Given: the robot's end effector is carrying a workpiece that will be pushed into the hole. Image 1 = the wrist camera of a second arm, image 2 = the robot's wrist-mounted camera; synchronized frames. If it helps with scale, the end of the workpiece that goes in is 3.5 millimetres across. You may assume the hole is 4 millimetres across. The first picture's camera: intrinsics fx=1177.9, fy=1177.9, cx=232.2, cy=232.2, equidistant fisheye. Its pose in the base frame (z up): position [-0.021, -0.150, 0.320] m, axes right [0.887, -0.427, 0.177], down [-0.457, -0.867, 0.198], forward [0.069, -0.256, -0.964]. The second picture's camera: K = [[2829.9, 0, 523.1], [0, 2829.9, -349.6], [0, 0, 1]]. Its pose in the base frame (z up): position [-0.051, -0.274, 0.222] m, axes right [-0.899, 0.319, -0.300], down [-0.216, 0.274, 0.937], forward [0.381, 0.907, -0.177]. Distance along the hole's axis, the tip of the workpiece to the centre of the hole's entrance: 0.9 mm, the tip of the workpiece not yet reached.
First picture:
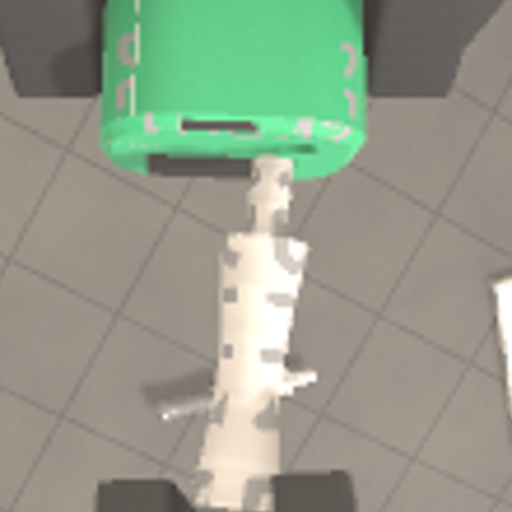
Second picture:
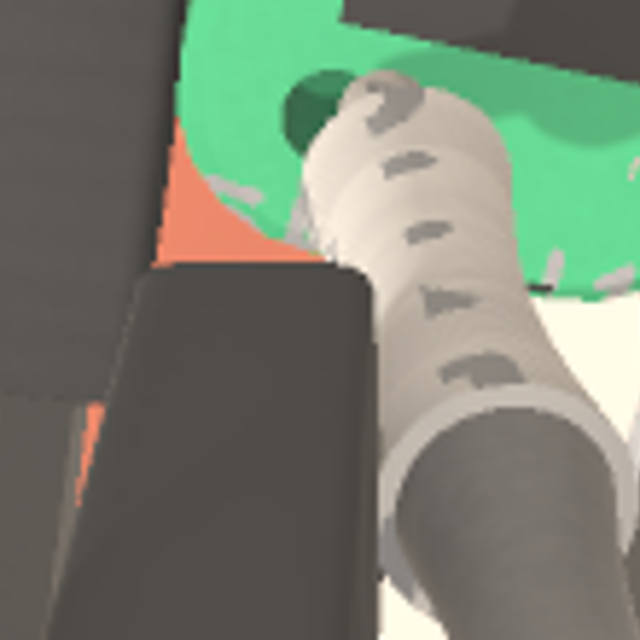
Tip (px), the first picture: [273, 160]
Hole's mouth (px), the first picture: [295, 149]
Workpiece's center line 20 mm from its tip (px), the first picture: [247, 390]
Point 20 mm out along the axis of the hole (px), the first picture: [292, 381]
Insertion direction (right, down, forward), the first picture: [0.02, -0.98, 0.17]
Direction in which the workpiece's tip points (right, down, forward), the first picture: [0.12, -0.98, 0.16]
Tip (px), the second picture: [383, 111]
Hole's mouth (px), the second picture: [332, 118]
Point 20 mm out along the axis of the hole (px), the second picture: [333, 358]
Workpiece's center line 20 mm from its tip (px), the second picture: [456, 349]
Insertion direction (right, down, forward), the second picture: [-0.07, -0.22, 0.97]
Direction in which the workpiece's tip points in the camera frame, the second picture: [-0.16, -0.22, 0.96]
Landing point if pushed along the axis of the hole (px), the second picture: [382, 102]
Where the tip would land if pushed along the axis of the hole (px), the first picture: [274, 151]
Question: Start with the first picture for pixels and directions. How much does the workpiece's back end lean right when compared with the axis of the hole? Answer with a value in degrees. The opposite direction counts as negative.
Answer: -6
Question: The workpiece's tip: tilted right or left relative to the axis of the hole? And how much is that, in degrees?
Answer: 6 degrees right
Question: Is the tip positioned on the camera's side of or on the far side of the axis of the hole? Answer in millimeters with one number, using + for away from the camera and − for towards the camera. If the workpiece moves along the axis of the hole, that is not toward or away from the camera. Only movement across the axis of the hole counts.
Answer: 0.8
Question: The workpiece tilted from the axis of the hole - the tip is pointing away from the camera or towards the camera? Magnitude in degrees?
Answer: 1 degree towards
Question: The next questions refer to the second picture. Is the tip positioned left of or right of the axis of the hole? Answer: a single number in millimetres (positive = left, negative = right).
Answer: -1.9
